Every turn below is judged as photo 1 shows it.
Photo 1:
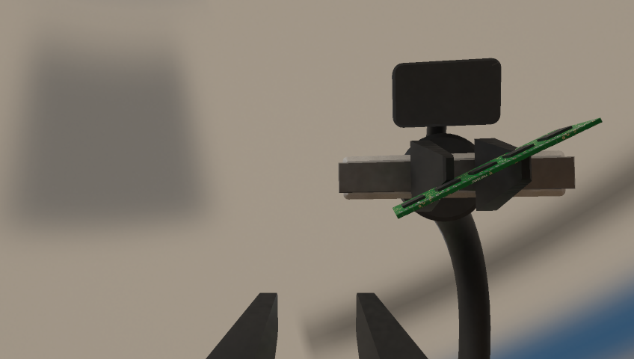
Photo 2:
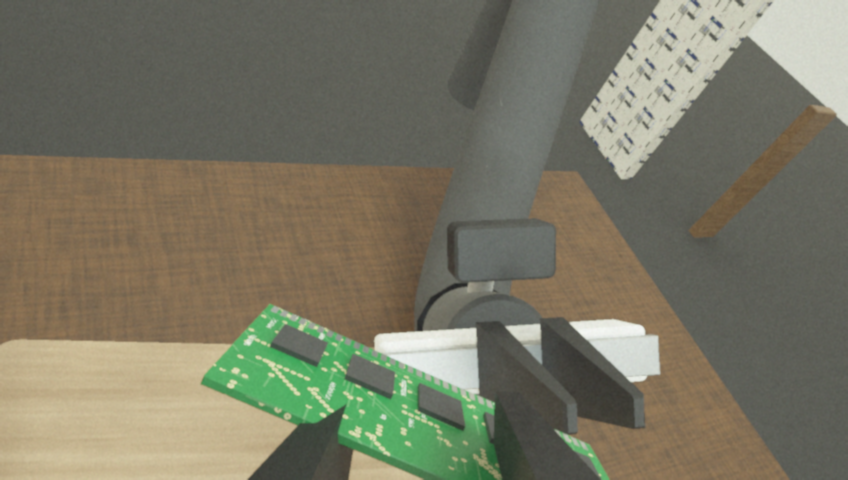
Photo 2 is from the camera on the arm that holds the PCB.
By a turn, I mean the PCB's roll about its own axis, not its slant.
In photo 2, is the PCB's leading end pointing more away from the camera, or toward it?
away
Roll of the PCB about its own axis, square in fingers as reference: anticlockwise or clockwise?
anticlockwise
